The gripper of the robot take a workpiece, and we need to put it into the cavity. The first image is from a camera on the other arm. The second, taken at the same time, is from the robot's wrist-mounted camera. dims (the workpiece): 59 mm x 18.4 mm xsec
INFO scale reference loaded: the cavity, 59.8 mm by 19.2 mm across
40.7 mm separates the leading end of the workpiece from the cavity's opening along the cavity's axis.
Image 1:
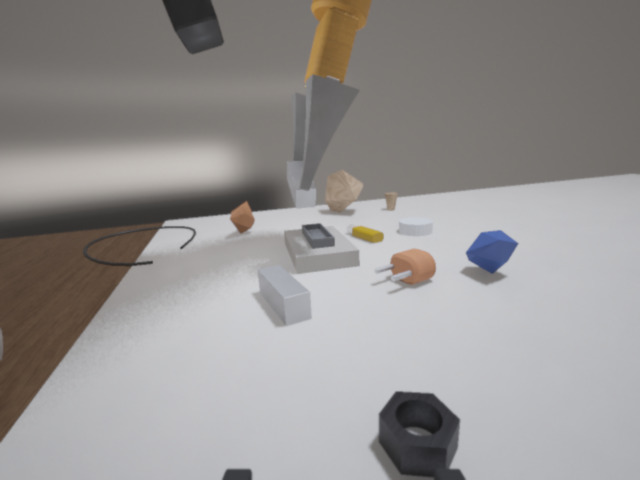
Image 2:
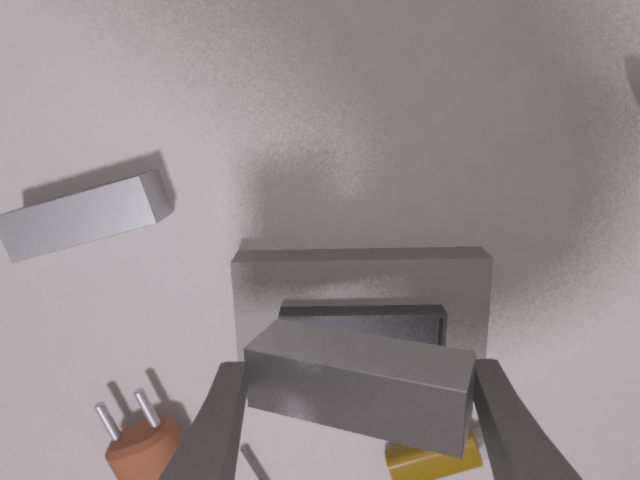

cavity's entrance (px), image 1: [316, 230]
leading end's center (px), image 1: [300, 192]
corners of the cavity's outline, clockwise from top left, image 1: [302, 224], [319, 223], [332, 236], [313, 238]
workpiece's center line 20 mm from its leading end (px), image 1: [300, 173]
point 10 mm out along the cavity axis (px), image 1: [316, 221]
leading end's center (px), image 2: [369, 362]
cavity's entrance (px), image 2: [362, 342]
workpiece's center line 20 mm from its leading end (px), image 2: [345, 400]
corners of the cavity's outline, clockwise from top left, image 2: [282, 320], [443, 318], [441, 364], [284, 366]
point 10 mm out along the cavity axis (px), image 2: [364, 355]
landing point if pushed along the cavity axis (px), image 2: [361, 306]
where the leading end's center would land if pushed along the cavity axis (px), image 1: [303, 231]
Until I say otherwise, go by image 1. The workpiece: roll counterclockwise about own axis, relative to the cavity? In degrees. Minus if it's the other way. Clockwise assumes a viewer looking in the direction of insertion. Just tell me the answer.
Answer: 0
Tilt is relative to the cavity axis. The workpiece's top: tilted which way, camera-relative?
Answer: Toward the camera.
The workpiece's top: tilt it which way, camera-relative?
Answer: Away from the camera.
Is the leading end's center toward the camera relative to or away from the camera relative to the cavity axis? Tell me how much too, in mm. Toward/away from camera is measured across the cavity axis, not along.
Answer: toward, 2.9 mm
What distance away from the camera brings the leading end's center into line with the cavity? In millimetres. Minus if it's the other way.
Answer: 2.9
